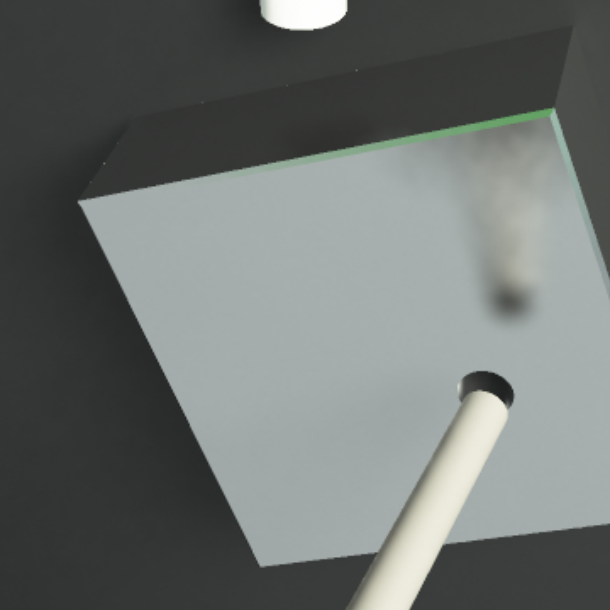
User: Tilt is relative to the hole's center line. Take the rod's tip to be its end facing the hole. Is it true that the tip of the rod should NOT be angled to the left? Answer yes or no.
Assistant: no
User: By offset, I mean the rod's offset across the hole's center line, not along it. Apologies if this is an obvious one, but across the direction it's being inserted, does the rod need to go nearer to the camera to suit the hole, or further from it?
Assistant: further
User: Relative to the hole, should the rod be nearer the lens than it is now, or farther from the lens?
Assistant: Farther
